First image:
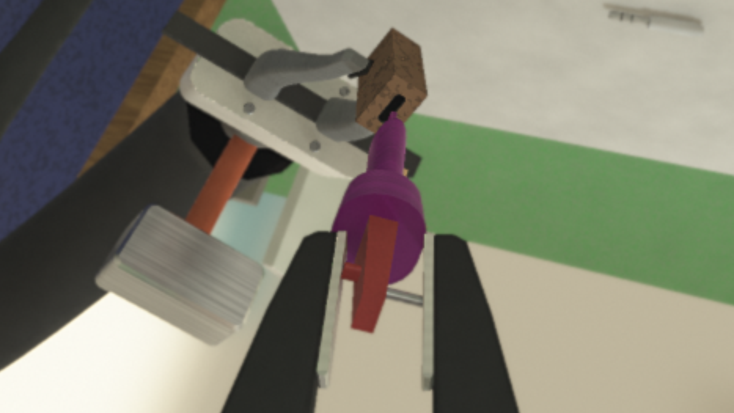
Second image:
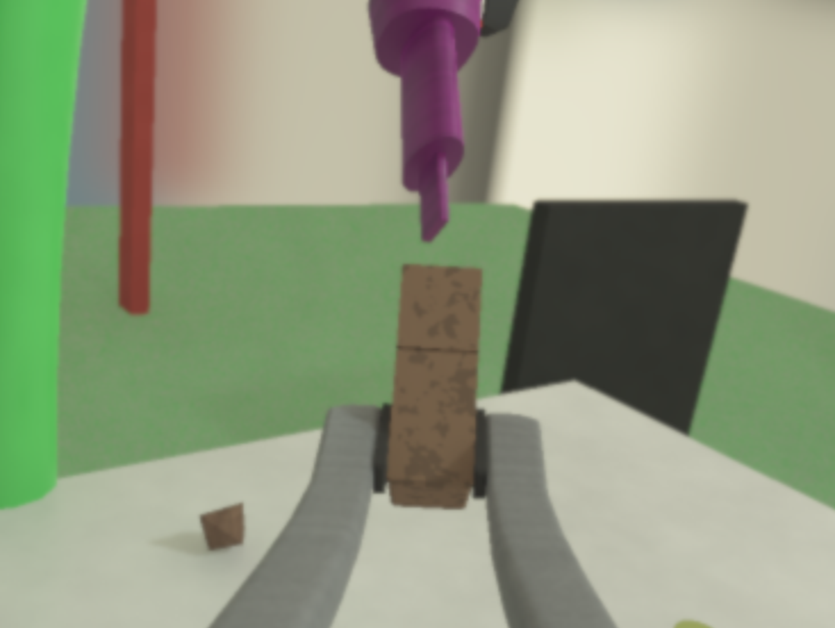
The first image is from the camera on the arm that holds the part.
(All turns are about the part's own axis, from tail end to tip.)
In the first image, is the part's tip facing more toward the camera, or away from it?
Away

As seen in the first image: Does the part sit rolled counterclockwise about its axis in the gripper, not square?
No
